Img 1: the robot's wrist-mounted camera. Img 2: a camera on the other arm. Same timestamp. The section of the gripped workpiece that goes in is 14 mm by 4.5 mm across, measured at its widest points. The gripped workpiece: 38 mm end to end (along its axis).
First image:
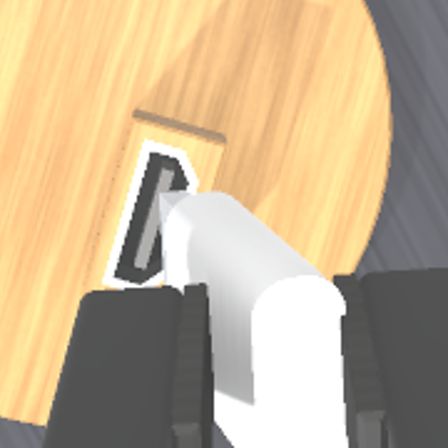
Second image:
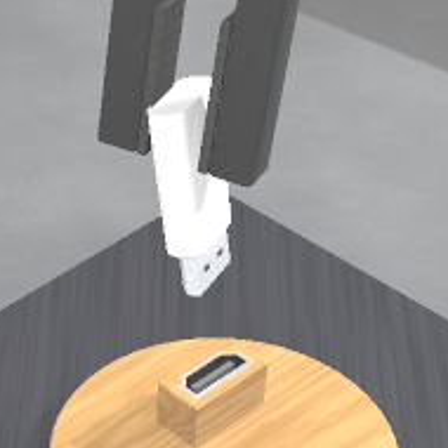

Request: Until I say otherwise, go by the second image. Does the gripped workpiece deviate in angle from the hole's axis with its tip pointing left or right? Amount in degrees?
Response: 9° right

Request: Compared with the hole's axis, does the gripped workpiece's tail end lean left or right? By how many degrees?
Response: 9° left

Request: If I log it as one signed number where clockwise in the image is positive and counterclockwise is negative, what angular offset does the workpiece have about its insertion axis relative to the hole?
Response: -20°

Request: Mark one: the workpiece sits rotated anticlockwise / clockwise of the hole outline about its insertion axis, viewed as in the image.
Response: anticlockwise

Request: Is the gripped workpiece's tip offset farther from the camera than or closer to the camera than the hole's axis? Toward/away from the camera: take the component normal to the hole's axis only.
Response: farther

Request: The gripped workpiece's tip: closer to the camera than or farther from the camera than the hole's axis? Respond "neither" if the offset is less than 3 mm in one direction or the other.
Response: neither

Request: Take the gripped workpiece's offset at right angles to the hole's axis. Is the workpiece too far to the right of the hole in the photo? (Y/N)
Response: N

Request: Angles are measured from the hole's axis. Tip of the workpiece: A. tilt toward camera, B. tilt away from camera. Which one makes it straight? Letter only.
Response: B
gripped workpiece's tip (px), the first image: (184, 260)
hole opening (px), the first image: (154, 220)
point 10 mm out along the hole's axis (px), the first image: (153, 234)
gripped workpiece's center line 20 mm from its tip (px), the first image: (239, 320)
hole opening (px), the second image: (213, 372)
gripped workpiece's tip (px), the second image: (205, 278)
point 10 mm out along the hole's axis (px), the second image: (215, 335)
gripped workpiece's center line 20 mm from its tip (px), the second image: (193, 186)
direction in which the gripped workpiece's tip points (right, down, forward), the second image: [0.22, 0.83, 0.51]
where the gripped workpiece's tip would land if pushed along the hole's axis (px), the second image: (200, 365)
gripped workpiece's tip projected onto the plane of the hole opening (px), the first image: (182, 224)
